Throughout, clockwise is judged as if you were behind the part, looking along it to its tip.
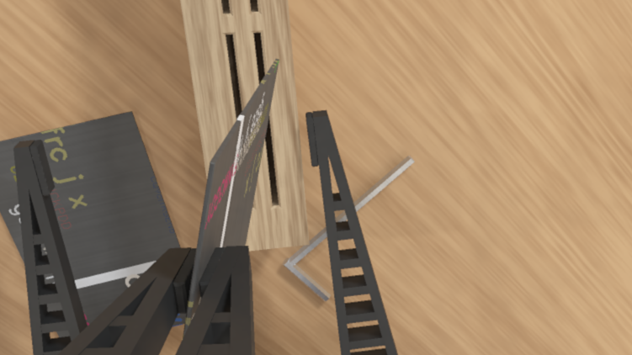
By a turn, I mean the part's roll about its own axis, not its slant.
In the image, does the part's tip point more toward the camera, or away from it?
Away

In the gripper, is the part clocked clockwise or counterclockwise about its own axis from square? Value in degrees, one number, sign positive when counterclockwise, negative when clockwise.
-15
